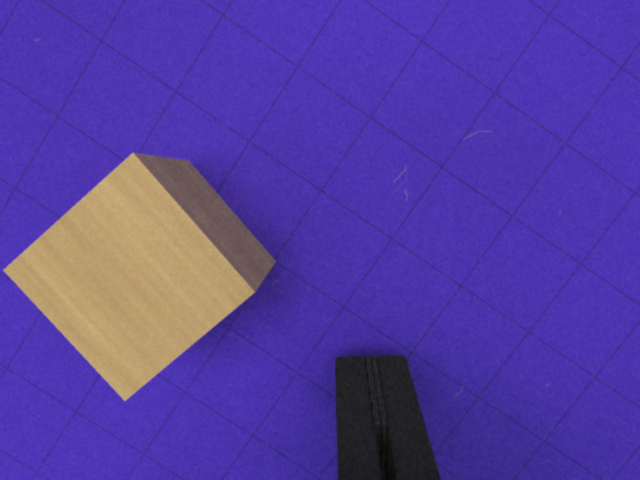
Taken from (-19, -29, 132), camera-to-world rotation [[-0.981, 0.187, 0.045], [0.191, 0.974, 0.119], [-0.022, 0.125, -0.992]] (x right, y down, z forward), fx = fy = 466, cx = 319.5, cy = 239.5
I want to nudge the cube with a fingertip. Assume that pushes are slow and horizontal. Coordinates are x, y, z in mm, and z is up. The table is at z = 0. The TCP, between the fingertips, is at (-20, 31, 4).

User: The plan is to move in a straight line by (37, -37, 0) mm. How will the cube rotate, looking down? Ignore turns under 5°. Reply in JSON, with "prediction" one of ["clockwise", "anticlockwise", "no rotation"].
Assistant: {"prediction": "no rotation"}

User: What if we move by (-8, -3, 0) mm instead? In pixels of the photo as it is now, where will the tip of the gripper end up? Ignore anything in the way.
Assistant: (395, 372)

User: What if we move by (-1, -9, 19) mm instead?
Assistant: (376, 385)
